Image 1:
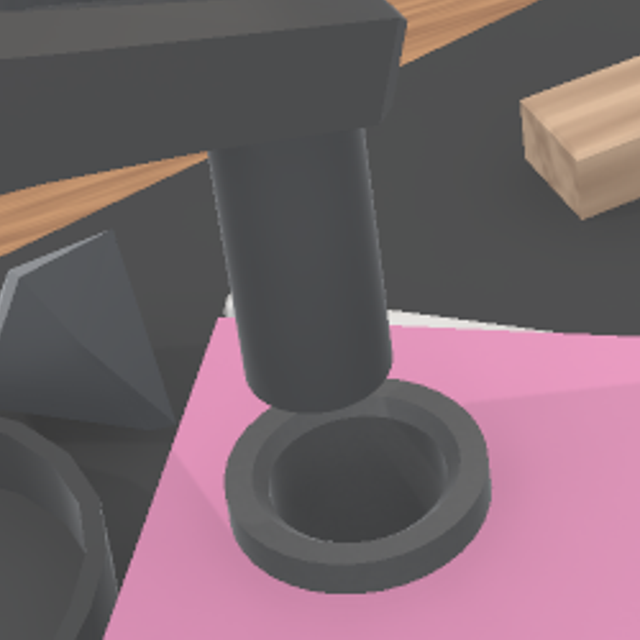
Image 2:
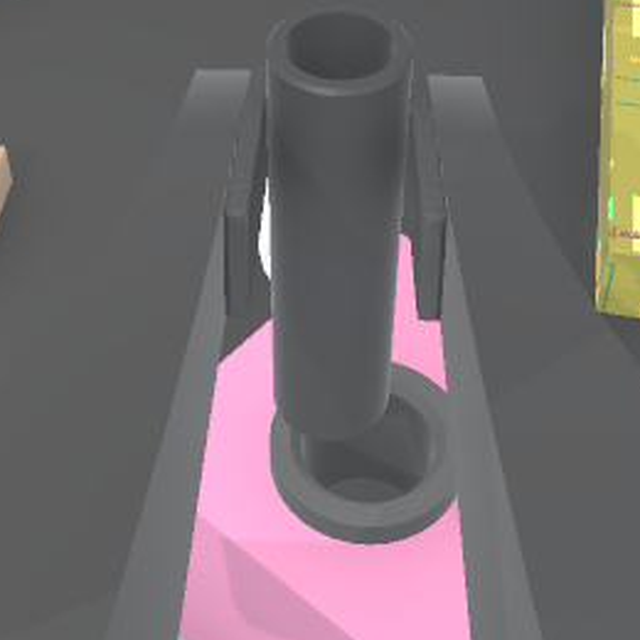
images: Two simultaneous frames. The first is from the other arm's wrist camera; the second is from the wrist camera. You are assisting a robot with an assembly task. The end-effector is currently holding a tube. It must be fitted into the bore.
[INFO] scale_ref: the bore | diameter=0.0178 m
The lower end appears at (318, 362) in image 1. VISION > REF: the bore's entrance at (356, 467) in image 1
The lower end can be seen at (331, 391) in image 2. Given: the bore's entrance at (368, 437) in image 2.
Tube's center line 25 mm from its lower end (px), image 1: (288, 159)
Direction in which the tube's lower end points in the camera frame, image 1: [0.09, 0.84, 0.54]
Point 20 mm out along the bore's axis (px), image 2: (374, 340)
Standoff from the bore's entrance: 10.1 mm
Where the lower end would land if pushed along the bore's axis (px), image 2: (329, 438)
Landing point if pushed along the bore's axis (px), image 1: (329, 438)

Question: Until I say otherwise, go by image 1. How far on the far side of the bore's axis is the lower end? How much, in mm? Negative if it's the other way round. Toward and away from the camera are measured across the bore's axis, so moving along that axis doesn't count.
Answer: 4.6

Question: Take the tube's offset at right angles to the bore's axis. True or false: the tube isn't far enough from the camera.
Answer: False

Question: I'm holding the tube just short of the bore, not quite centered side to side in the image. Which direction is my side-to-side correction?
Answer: Rightward.
